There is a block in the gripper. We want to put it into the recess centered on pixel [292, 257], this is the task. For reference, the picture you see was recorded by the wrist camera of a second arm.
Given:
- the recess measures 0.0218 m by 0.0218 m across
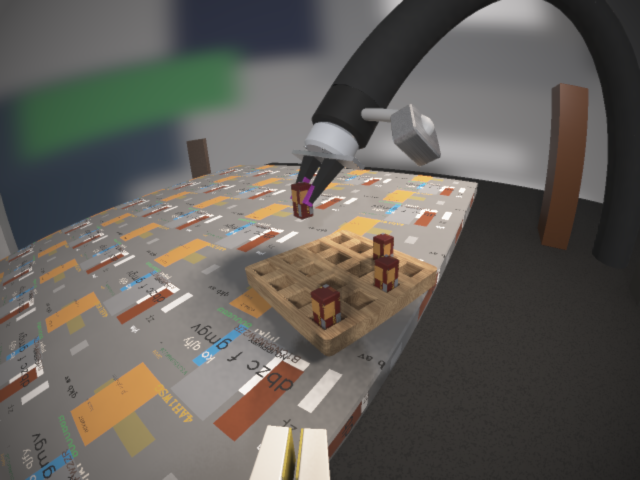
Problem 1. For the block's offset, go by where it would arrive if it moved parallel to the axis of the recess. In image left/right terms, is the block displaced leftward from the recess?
No

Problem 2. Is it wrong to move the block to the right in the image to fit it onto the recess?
Yes

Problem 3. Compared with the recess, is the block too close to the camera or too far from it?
Too far

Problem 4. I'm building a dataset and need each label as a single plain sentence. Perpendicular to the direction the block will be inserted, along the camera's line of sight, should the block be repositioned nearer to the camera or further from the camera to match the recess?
It should be repositioned nearer to the camera.

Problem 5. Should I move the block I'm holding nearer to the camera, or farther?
I should move it nearer.
